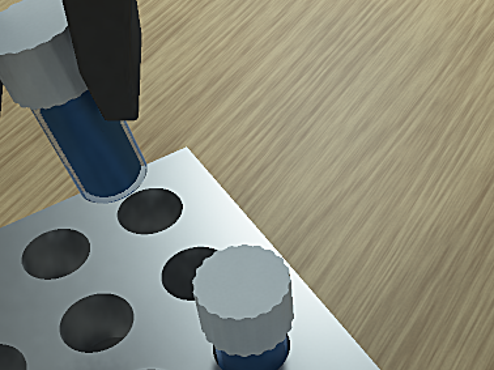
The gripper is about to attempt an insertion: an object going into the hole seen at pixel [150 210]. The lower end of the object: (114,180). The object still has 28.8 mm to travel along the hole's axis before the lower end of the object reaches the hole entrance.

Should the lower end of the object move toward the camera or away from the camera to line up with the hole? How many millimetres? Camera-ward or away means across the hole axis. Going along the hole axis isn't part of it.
Away, 18 mm
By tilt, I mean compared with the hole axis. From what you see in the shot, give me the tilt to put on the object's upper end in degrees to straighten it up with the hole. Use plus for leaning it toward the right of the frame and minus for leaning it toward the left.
9.6°
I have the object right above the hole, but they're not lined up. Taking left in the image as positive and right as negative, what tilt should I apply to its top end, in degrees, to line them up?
-9.6°
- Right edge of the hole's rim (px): (182,202)
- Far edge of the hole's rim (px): (143,189)
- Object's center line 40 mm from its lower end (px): (37,35)
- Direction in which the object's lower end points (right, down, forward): [0.24, 0.64, 0.73]
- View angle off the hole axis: 47.1°
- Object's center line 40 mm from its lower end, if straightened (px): (70,31)
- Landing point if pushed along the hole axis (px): (138,261)
